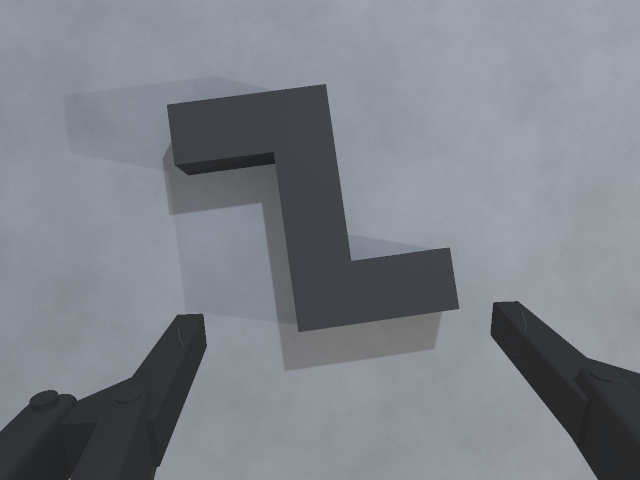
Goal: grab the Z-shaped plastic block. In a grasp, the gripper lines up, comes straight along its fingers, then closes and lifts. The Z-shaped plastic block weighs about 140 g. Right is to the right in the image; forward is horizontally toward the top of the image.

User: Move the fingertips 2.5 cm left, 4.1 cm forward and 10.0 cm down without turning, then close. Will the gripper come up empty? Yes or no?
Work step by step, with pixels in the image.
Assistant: Open fingertips: [201, 216] and [360, 210]
Their height above the table: 1.8 cm
Way in: clear.
The fingers overlap it by 1.0 cm from their tips.
Width at the pads: 2.9 cm
Once gripped, the pads press on it head-on.
Weight: about 140 g
Center of mass: [312, 209]
The pads can hold that.
Answer: No
